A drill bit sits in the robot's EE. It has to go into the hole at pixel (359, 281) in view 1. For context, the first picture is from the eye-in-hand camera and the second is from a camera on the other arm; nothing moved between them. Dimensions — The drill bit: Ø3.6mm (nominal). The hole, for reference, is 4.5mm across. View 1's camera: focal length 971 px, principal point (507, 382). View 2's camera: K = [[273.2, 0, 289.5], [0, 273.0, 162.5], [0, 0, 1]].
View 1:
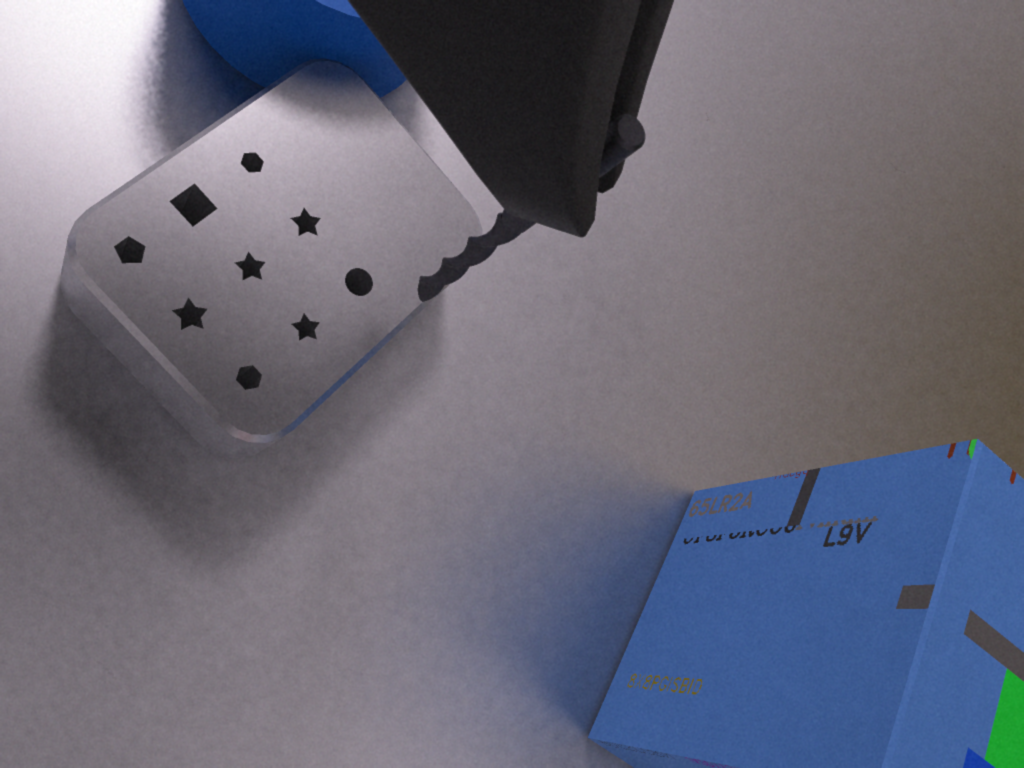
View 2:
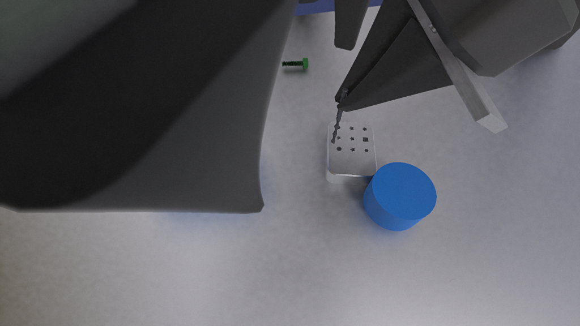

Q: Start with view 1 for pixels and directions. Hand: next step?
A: Tilt the drill bit's tail end 2.3° to the right and 2.3° toward the top of the picture, pivoting on its leading end. Shift the drill bit 6.2 mm to the left and 3.7 mm toward the top of the picture. Then slide it straight in.
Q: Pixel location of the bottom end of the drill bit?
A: (422, 289)
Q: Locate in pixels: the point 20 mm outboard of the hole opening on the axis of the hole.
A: (406, 237)
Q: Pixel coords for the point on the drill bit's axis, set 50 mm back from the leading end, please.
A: (593, 159)
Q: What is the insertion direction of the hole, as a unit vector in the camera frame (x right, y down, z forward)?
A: [-0.46, 0.21, 0.86]
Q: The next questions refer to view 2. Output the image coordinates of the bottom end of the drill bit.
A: (332, 142)
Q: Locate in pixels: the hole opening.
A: (338, 148)
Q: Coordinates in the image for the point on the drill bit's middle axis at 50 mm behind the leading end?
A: (343, 97)
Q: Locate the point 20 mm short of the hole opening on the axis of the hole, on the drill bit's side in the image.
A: (343, 135)
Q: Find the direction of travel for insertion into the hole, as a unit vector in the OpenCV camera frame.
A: [-0.01, 0.50, 0.86]
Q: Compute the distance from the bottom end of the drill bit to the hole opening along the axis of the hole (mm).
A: 11.0 mm
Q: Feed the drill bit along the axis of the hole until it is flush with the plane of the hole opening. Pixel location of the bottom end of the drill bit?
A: (330, 149)
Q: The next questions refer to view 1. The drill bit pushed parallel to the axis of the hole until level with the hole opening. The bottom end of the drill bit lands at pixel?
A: (395, 310)
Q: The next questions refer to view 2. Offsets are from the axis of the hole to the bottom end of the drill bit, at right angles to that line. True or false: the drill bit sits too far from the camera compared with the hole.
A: False
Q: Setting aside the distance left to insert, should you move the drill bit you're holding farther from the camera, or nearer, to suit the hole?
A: Farther
